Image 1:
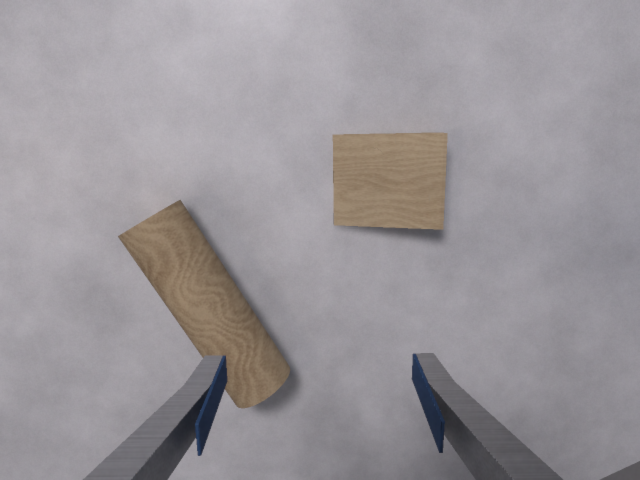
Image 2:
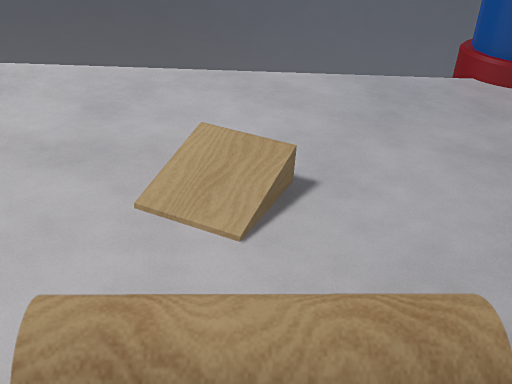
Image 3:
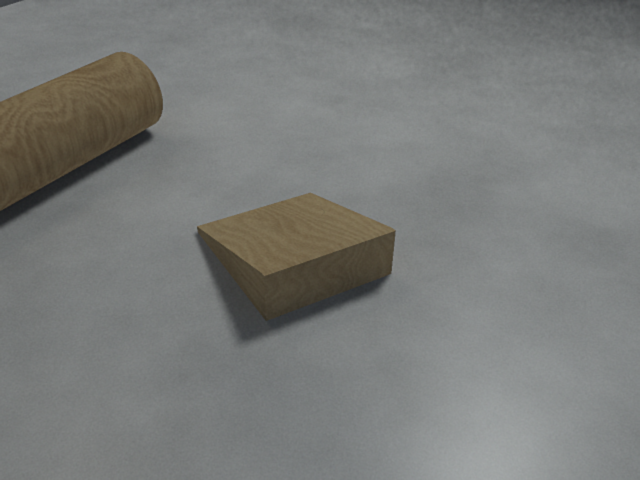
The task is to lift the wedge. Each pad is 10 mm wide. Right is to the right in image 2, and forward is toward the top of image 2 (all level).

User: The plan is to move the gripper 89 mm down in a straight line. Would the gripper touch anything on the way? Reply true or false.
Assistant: false
